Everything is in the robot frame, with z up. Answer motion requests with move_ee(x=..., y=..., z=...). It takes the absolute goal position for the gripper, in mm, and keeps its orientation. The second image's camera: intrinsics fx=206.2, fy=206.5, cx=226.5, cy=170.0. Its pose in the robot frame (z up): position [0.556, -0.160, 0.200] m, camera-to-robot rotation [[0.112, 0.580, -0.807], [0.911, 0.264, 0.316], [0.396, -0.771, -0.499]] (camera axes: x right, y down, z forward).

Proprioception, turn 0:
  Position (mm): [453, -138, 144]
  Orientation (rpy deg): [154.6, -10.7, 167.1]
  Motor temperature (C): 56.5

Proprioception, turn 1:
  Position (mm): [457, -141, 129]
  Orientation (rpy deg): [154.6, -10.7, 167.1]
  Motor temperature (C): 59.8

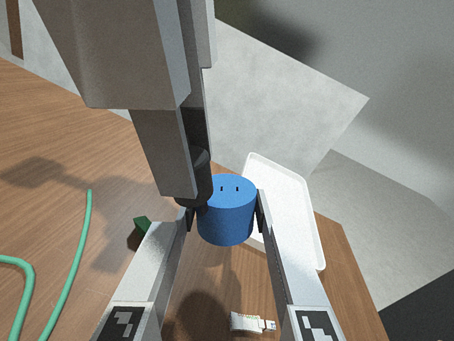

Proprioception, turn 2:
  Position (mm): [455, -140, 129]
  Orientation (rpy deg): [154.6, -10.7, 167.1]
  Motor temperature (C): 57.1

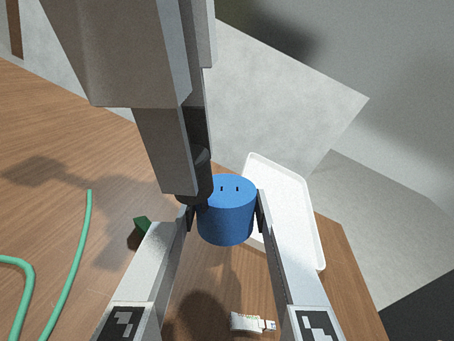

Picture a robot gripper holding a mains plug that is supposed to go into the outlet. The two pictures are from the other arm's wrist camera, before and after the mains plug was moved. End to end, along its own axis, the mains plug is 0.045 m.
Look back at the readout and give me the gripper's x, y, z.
[455, -140, 129]
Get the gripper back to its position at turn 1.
move_ee(x=457, y=-141, z=129)
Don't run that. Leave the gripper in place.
move_ee(x=455, y=-140, z=129)
